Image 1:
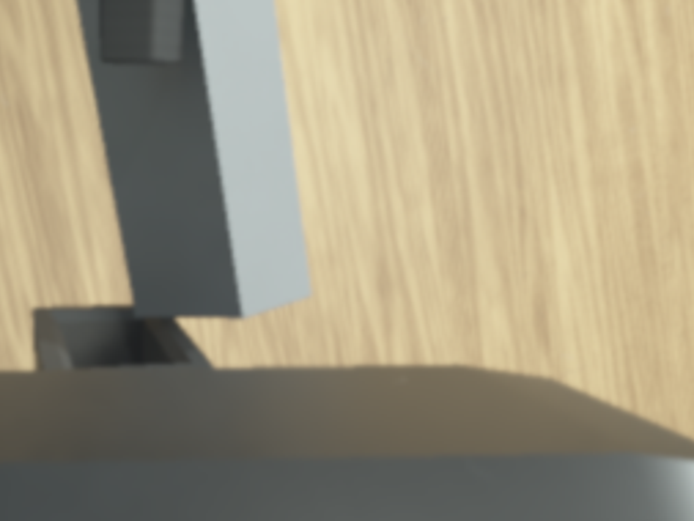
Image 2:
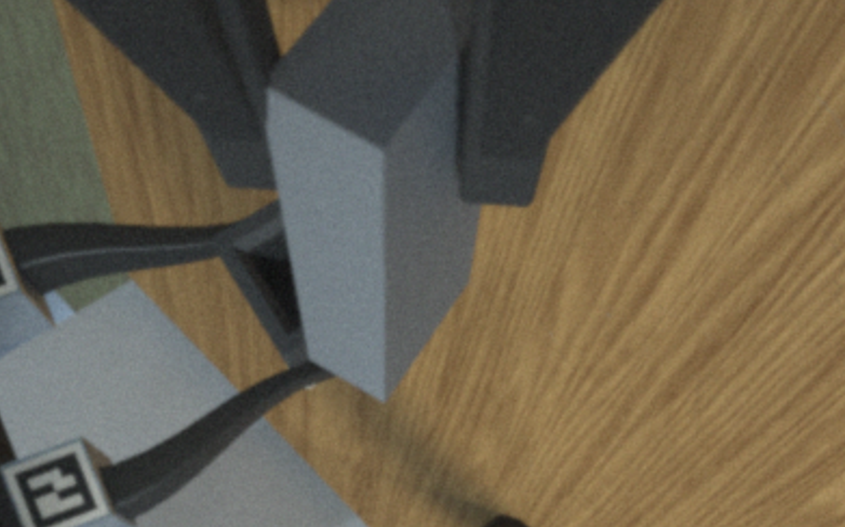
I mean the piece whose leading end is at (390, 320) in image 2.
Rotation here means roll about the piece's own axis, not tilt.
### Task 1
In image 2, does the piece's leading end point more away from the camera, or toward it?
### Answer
away
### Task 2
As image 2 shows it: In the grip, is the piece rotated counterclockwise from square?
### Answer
no
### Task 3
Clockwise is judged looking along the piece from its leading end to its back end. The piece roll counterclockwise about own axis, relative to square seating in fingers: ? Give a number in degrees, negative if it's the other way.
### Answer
28
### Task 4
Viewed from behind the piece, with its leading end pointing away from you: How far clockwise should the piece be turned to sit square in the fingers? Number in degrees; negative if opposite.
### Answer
-28
